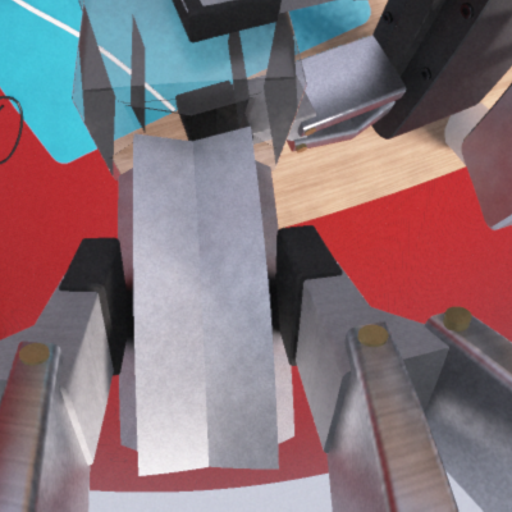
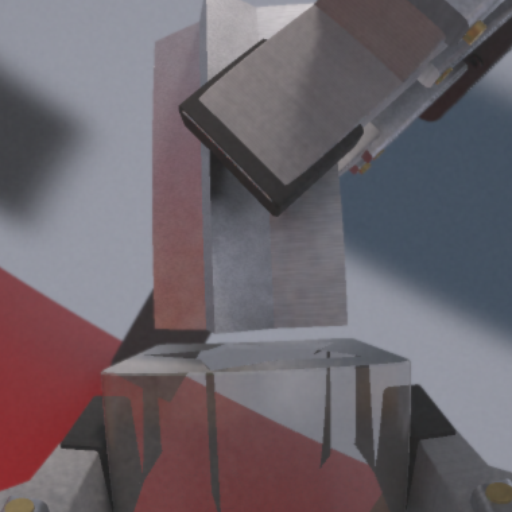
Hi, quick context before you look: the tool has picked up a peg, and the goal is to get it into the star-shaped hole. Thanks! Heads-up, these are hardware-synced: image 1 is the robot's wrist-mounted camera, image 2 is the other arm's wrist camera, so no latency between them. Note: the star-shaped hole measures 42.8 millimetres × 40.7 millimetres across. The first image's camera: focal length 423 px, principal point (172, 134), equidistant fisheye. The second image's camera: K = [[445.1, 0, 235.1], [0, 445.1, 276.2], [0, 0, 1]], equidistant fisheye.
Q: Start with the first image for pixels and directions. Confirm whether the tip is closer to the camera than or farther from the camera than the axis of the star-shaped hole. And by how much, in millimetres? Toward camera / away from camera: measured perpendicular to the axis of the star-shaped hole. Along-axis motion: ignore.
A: 0 mm

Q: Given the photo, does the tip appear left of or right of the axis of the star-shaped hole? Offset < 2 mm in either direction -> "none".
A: none

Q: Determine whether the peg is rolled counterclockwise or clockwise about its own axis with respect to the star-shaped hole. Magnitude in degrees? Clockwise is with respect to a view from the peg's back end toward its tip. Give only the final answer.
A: 0.0°
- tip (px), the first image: (194, 162)
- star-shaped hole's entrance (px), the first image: (192, 141)
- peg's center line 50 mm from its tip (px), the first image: (204, 369)
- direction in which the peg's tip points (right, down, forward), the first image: [-0.03, -0.89, 0.46]
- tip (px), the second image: (254, 325)
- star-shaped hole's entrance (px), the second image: (255, 352)
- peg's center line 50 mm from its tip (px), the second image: (245, 104)
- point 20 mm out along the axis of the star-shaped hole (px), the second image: (251, 258)
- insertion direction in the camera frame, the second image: [0.04, 1.00, -0.06]
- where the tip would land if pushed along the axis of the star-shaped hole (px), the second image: (255, 352)
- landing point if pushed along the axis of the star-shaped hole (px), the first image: (192, 141)

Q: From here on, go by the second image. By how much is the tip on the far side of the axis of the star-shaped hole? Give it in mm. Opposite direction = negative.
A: 0
